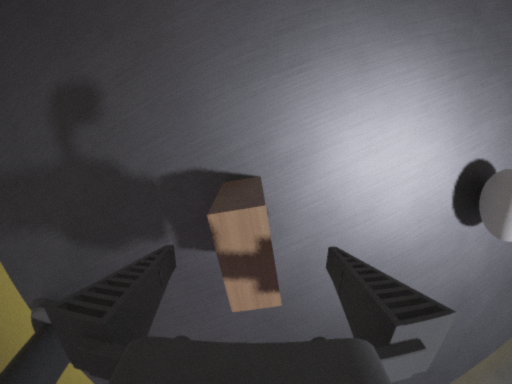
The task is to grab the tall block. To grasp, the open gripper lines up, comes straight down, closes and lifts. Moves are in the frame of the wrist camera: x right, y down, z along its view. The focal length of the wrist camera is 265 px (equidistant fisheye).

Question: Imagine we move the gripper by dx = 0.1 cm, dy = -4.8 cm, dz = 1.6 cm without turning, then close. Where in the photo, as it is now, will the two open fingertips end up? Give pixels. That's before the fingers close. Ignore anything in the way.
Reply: [182, 172] and [322, 173]

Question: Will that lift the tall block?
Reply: No.
